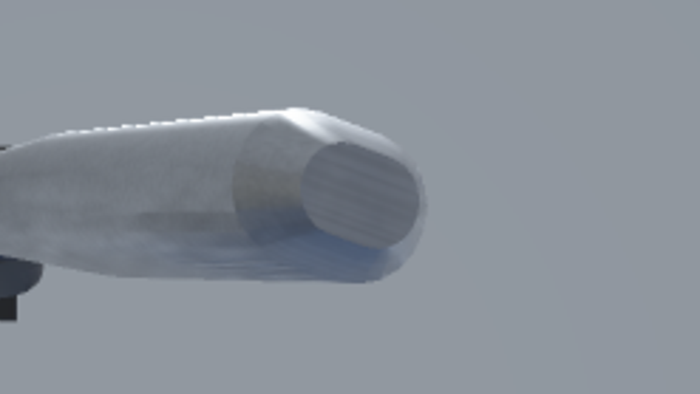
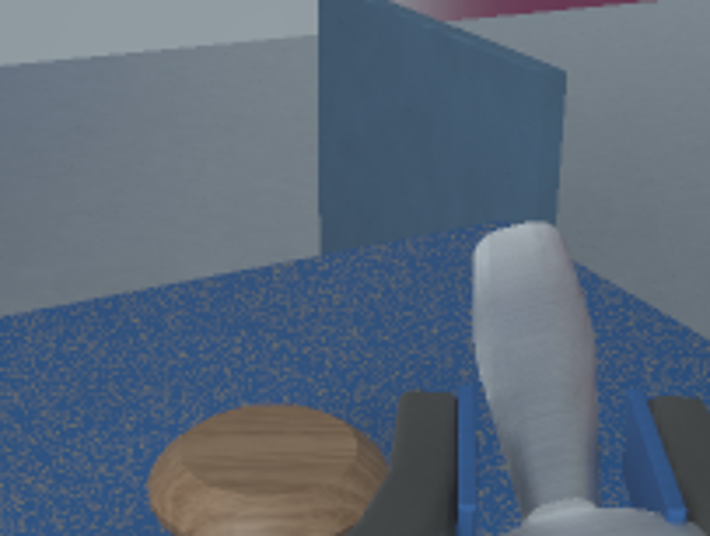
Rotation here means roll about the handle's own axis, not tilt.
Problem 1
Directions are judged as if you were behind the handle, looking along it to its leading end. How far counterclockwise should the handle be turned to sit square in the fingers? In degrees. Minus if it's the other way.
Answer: -15
